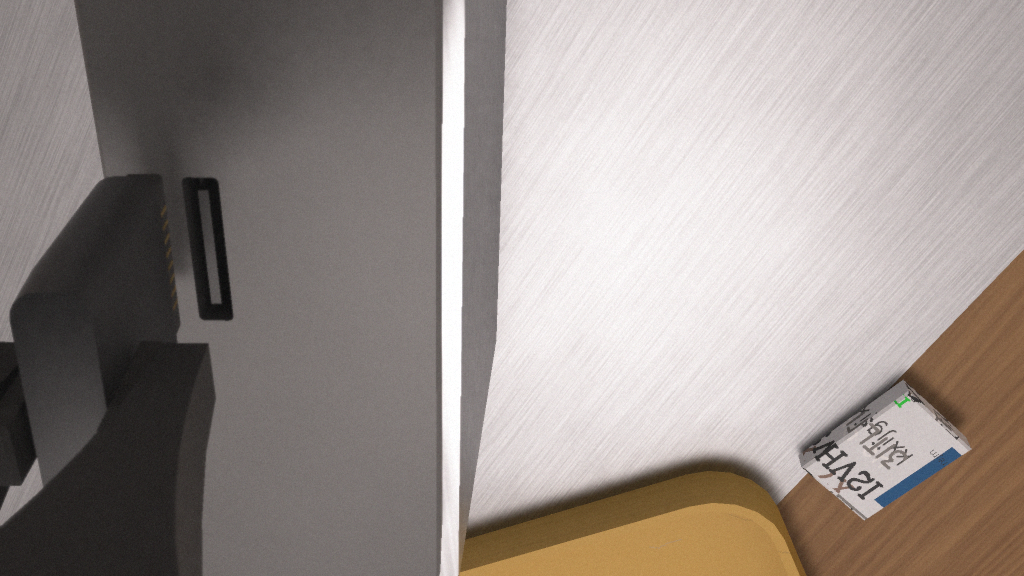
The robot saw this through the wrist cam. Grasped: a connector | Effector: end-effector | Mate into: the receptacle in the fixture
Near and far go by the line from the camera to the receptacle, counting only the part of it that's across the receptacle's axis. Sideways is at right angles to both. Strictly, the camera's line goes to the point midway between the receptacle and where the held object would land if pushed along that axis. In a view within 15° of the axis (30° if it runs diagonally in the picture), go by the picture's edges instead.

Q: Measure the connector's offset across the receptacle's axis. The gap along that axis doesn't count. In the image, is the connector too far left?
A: Yes
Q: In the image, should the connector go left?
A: No
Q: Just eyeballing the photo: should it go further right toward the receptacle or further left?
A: It should go further right.
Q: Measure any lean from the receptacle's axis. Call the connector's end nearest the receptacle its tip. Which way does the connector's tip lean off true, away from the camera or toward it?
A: Away
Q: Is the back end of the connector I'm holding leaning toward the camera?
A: Yes.
